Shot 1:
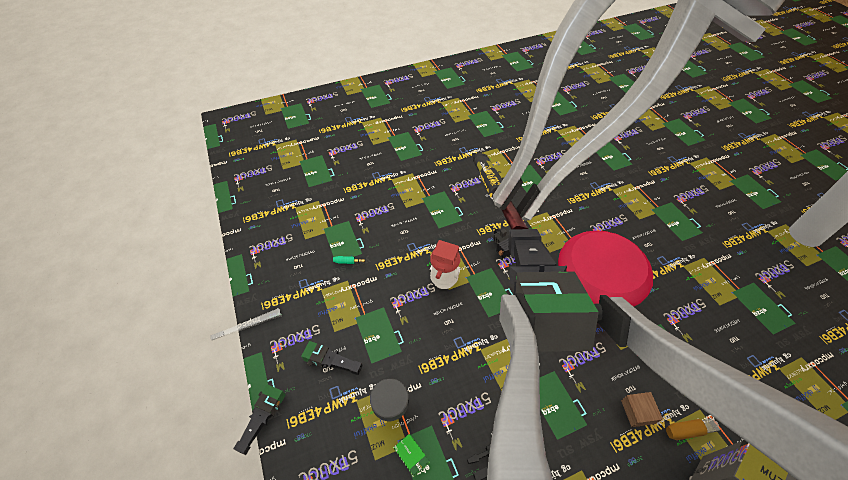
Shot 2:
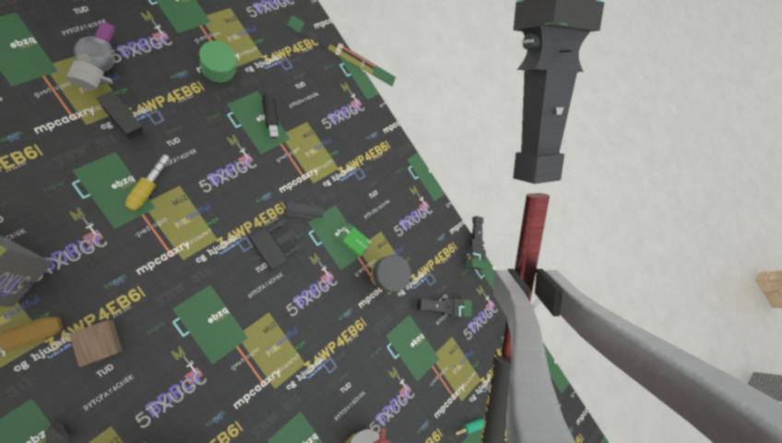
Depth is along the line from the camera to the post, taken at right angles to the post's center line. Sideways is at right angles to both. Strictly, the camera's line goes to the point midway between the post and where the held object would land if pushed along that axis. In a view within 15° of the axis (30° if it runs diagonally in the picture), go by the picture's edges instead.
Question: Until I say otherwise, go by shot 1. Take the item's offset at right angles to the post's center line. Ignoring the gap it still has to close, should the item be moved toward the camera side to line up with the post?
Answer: Yes
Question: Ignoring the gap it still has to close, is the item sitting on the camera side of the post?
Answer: No
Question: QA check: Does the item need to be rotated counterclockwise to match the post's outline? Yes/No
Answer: No
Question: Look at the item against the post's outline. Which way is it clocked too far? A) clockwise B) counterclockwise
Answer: B
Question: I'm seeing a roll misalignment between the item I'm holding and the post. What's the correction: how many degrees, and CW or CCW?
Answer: 16° CW
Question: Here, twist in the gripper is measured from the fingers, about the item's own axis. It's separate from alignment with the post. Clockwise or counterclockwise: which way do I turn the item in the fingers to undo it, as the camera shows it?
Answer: clockwise
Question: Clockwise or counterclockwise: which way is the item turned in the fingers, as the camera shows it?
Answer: counterclockwise
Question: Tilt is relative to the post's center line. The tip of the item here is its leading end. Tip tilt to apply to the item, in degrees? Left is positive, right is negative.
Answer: +2°
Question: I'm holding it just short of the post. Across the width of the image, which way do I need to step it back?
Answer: To the right.
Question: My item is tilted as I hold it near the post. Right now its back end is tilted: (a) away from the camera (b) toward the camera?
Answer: a
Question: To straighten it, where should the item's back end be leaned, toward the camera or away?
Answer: It should be leaned toward the camera.
